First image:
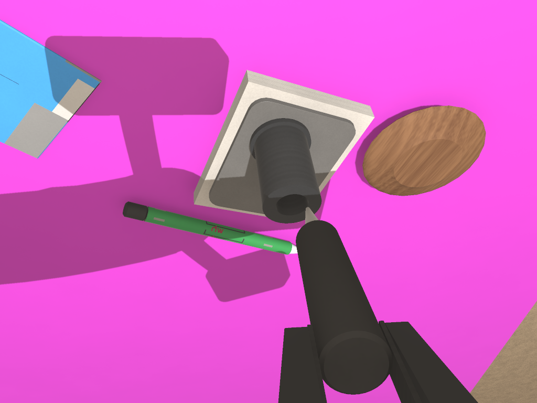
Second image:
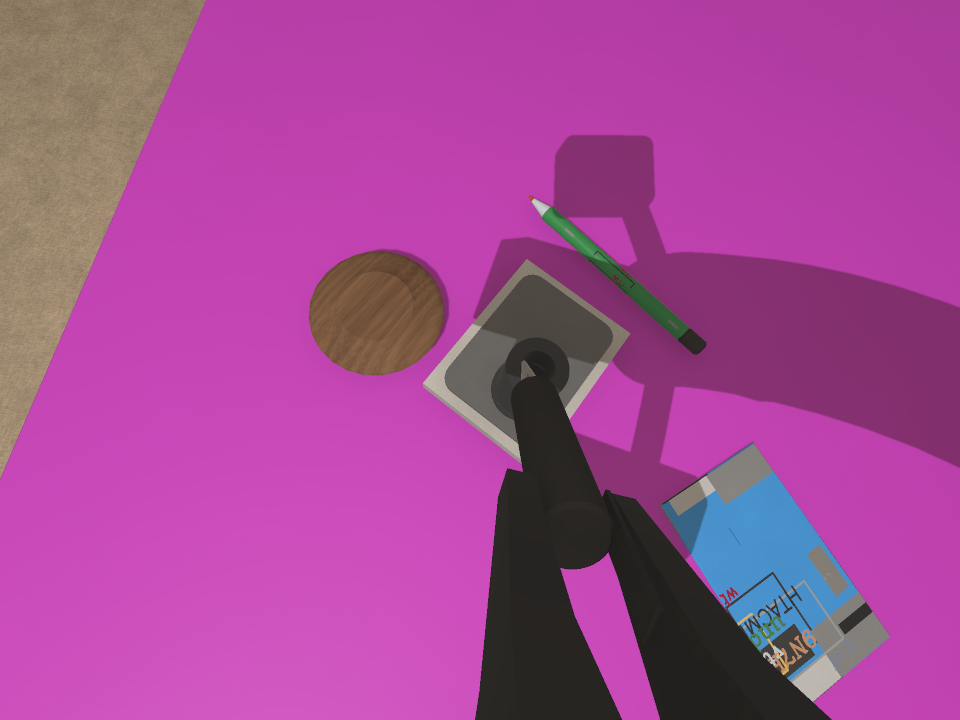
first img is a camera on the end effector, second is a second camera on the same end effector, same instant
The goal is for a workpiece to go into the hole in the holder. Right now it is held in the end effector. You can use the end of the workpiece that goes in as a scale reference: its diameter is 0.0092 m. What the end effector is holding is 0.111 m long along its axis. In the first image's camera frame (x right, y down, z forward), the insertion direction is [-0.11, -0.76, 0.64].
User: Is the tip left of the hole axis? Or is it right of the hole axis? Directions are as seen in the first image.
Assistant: Right
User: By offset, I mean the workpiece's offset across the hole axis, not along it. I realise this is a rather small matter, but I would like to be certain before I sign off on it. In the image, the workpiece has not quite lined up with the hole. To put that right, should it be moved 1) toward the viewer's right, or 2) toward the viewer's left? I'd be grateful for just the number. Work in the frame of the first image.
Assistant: 2
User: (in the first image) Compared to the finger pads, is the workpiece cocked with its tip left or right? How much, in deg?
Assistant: 0°
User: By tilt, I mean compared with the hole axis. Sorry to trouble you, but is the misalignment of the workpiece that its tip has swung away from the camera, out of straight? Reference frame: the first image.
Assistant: Yes
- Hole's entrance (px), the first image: (292, 205)
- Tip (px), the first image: (307, 209)
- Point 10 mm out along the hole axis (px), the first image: (295, 222)
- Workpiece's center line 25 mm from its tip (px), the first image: (313, 228)
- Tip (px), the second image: (523, 362)
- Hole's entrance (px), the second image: (537, 368)
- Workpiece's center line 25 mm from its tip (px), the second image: (530, 384)
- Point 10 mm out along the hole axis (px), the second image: (542, 361)
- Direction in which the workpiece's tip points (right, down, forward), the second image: [-0.01, -0.28, 0.96]
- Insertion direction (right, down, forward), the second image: [-0.08, 0.30, 0.95]
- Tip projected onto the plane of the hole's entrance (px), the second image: (522, 364)
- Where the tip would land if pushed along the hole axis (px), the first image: (306, 203)
